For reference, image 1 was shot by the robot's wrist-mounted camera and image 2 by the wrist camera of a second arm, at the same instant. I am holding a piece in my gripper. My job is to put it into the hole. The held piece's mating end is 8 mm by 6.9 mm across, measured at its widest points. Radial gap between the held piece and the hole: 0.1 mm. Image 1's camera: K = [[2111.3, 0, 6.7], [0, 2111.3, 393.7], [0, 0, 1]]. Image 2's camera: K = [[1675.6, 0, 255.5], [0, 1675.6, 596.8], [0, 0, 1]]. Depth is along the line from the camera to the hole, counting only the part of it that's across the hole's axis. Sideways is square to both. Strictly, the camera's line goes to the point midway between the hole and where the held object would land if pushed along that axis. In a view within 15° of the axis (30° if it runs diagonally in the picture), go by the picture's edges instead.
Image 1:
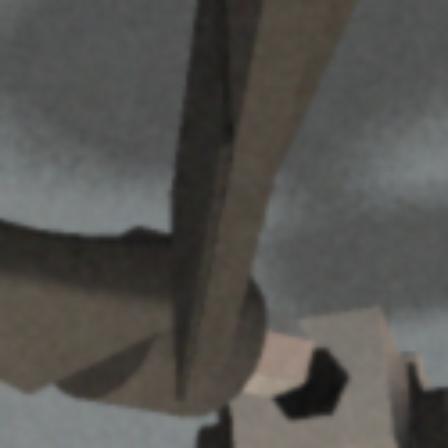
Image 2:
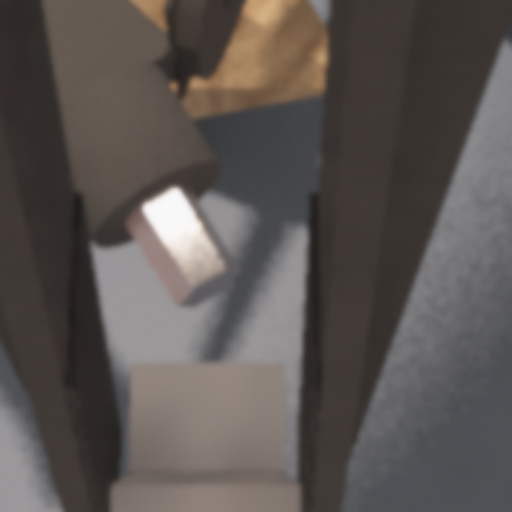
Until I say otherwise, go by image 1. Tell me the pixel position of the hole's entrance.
(307, 384)
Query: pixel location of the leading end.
(284, 356)
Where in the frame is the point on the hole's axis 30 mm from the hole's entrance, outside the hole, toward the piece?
(233, 240)
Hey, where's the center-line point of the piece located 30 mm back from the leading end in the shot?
(40, 305)
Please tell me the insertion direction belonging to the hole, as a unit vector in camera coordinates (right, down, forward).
[0.33, 0.41, 0.85]
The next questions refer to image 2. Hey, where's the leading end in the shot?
(209, 289)
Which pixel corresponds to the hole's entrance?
(209, 391)
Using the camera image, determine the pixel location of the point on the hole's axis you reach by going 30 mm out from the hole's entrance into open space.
(211, 142)
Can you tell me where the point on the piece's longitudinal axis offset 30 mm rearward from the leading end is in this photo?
(66, 59)
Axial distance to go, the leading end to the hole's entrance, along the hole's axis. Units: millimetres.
10.9 mm
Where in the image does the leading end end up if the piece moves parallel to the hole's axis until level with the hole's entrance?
(208, 383)
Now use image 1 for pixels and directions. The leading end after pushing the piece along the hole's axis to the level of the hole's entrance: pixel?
(309, 403)
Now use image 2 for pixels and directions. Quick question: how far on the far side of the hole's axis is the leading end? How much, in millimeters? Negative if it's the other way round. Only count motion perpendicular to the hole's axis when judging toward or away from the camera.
-2.1
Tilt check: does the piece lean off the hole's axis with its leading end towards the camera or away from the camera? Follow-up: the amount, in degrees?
Away, 9°
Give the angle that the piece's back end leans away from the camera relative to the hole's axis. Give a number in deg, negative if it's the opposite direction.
-9
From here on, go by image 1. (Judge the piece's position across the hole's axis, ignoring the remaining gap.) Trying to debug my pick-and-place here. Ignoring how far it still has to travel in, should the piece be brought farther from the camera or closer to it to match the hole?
Farther
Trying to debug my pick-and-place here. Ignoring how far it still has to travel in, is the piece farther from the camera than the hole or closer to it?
Closer
